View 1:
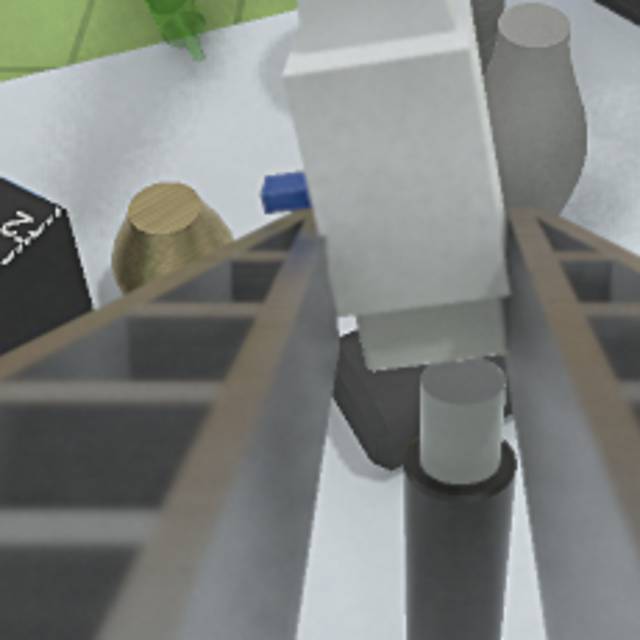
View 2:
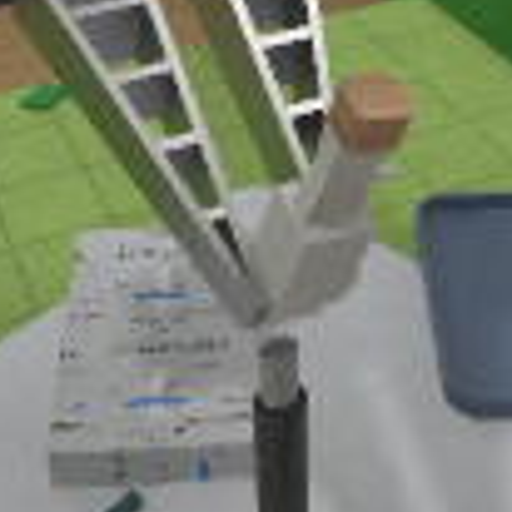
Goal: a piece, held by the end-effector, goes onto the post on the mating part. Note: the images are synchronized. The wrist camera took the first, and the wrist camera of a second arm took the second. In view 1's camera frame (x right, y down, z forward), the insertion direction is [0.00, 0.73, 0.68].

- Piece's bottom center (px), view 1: [439, 331]
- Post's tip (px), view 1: [463, 379]
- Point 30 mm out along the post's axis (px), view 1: [469, 201]
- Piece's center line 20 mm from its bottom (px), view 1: [407, 169]
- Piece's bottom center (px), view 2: [283, 299]
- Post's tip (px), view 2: [278, 347]
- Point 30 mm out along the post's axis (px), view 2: [275, 251]
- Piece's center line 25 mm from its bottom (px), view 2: [313, 236]
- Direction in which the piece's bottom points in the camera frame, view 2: [-0.25, 0.68, 0.68]
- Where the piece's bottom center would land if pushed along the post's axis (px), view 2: [284, 337]
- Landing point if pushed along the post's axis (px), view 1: [438, 397]
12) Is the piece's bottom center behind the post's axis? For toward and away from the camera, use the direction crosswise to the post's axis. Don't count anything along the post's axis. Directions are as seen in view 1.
No
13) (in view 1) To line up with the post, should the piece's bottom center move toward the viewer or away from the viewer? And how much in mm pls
Away, 2.6 mm
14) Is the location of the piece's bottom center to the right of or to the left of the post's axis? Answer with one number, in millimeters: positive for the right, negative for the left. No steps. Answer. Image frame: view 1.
-2.9
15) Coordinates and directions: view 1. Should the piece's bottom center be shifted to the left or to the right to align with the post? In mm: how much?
Right, 2.9 mm
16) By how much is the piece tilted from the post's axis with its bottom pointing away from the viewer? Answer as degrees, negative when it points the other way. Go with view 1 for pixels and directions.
-18
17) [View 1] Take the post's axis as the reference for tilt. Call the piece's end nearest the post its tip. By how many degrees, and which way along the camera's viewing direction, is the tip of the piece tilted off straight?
18° toward the camera
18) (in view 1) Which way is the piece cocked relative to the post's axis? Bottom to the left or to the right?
Right
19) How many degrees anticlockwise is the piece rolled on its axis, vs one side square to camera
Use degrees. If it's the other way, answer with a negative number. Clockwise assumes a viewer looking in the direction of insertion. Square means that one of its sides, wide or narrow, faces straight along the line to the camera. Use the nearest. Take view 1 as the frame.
-7
